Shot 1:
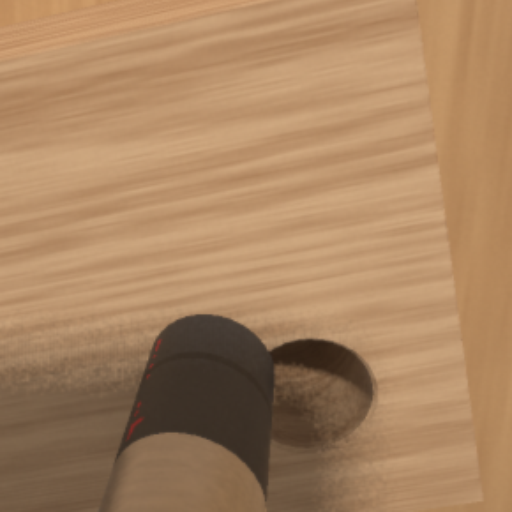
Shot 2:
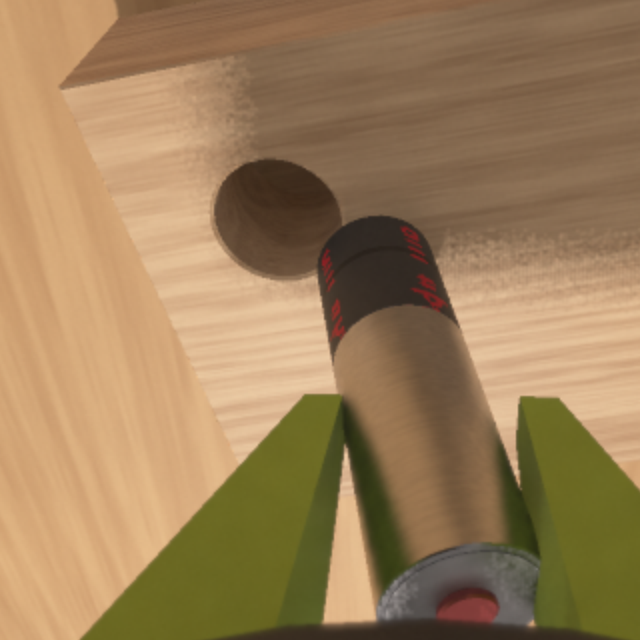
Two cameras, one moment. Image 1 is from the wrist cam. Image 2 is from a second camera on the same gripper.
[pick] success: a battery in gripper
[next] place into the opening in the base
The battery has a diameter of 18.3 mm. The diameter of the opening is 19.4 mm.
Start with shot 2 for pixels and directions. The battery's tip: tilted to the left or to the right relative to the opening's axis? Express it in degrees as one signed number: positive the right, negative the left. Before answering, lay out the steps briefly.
Tip at x=375, y=268
50 mm back along its center line: x=437, y=498
If it were straight, that would be at x=352, y=503
The difference has a component of 81.6 px to the right
At about 8.78 px/mm, that's 81.6 / 8.78 = 9.3 mm
Its back end leans asin(9.3 / 50) = 11° that way, so its tip points to the left
Answer: -11
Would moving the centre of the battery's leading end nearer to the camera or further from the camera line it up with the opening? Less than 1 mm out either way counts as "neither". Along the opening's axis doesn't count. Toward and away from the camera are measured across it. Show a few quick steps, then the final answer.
Shot 2: tip at x=375, y=268, opening at x=278, y=222
Shot 1: tip at x=211, y=367, opening at x=308, y=397
Let g be the gap along the axis, d the offset away from shot 2's camera, and s the offset to the right in shot 2
s ≈ 15.8 mm
In shot 2 it looks 1.9 mm out along the axis: 0.5 g + 0.86 d - 0.1 s = 1.9
In shot 1 it looks -6.8 mm out along the axis: 0.64 g - 0.68 d - 0.37 s = -6.8
Solving: g = 1.7 mm, d = 3.0 mm
Answer: nearer
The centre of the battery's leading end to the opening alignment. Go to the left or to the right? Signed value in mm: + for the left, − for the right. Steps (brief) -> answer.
Tip at x=375, y=268, opening at x=278, y=222
Gap along the axis ≈ 1.7 mm
Pushed straight in, it lands at x=376, y=262
Its miss has a component of 103.8 px to the right
Scale that way ≈ 6.57 px/mm
Offset = 103.8 / 6.57 = 15.8 mm
Answer: 15.8
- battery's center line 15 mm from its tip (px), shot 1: x=197, y=441
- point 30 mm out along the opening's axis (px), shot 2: x=245, y=339
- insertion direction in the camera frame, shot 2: [0.01, -0.69, 0.72]
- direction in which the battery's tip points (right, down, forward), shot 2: [-0.18, -0.68, 0.71]
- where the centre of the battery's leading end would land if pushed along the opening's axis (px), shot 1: x=210, y=360
